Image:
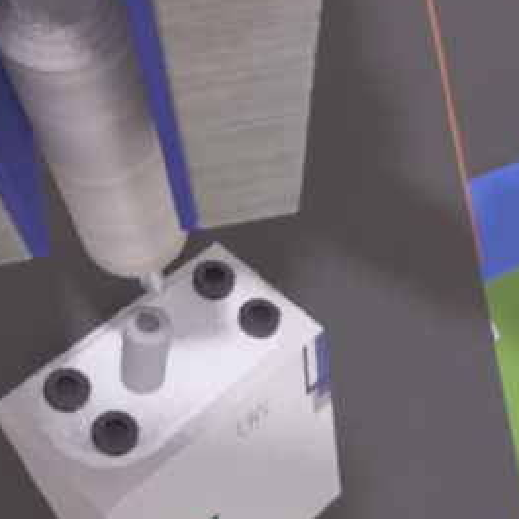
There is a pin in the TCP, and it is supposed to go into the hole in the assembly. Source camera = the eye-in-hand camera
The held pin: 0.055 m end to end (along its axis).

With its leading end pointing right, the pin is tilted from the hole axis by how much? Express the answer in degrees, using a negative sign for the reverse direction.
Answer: +10

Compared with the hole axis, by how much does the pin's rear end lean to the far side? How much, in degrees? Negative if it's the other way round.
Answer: -16

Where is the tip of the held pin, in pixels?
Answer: (156, 293)

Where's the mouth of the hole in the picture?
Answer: (147, 322)

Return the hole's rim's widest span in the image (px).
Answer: 24 px

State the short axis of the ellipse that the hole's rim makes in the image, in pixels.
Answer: 19 px

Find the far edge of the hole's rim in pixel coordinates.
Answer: (148, 313)

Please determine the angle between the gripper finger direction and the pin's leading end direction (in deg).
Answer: 0°

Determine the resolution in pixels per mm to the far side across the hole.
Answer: 6.9

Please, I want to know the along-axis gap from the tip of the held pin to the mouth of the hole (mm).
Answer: 6.4 mm

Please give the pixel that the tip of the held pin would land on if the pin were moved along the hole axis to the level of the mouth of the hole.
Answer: (153, 326)
